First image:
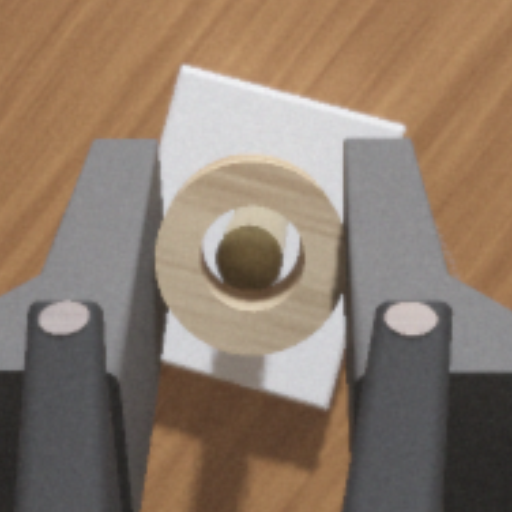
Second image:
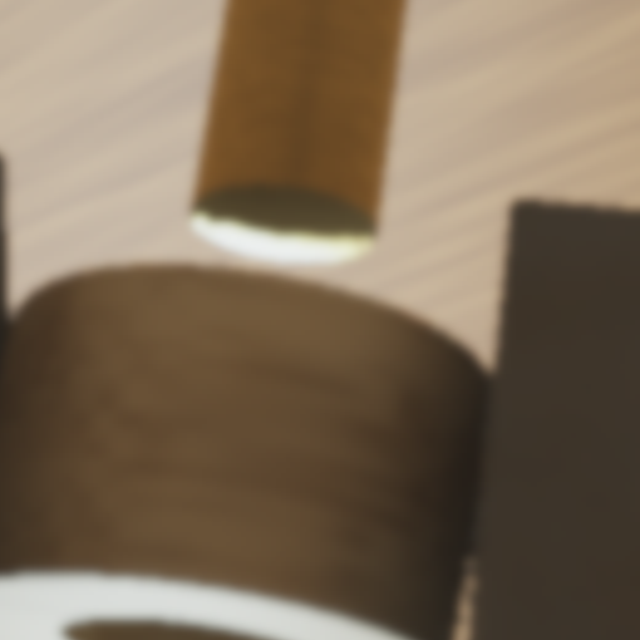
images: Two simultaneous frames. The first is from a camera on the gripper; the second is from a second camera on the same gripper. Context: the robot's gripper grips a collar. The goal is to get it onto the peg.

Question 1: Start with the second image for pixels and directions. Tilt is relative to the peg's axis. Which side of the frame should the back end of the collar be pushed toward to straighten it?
Right
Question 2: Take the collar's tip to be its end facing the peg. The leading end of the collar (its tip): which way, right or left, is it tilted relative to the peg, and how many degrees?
Right, 3.0°
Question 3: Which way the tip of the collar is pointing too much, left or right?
It points too much to the right.
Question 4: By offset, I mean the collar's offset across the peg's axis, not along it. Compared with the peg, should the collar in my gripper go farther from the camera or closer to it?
It should go closer to the camera.
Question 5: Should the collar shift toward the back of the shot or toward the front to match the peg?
Toward the front
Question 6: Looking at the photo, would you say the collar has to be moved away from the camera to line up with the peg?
No
